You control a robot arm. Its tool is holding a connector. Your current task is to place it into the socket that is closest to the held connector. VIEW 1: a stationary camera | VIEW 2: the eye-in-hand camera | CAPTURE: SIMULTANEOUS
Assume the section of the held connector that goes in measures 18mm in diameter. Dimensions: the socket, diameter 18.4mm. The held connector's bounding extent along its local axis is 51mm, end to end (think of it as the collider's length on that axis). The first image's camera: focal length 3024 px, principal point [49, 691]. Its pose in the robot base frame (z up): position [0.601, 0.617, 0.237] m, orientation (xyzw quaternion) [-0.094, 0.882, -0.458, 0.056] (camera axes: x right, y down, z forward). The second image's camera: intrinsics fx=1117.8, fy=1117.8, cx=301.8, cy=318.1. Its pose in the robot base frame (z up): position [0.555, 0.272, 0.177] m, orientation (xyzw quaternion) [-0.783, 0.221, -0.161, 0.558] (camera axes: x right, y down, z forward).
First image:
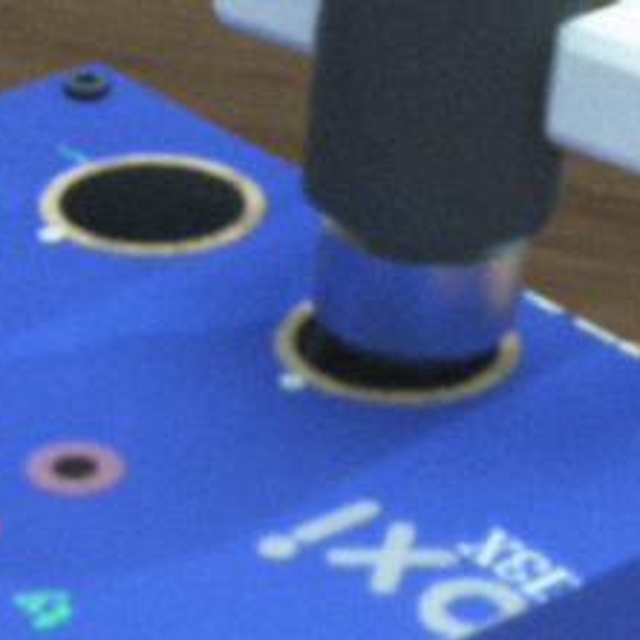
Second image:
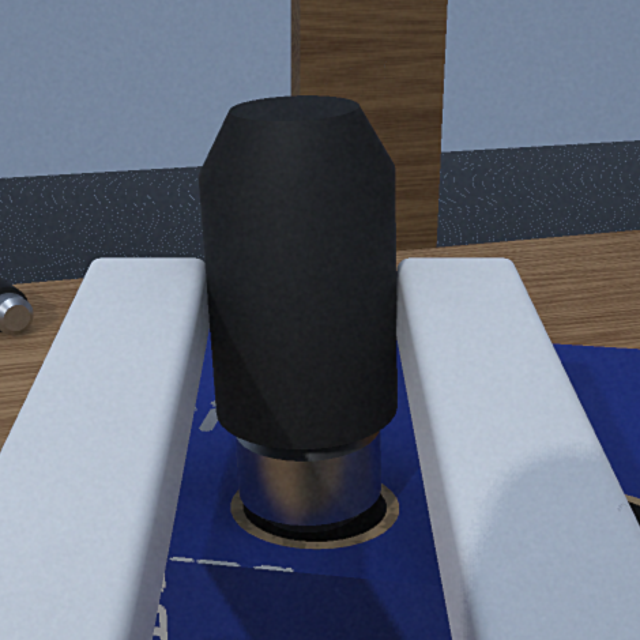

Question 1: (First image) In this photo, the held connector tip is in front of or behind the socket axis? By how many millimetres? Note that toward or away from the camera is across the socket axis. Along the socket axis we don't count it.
0.5 mm behind
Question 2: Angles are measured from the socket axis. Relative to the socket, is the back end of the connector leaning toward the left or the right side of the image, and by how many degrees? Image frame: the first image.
Toward the right side, 4 degrees
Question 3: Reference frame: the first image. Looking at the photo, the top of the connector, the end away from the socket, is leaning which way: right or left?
right
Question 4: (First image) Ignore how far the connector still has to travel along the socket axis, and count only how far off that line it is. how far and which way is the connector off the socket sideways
1.1 mm right
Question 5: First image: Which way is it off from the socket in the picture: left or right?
Right
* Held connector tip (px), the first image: [408, 335]
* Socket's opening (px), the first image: [396, 343]
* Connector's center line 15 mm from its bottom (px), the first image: [429, 180]
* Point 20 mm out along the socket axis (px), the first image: [408, 134]
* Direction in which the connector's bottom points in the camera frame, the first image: [-0.05, 0.82, 0.57]
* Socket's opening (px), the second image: [314, 505]
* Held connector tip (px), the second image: [310, 505]
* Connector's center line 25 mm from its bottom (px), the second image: [303, 322]
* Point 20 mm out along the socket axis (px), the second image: [316, 359]
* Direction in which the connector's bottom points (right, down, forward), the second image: [0.04, 0.93, 0.37]
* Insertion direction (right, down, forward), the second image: [0.00, 0.95, 0.33]
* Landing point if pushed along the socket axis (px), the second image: [310, 509]
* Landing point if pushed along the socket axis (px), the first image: [408, 341]
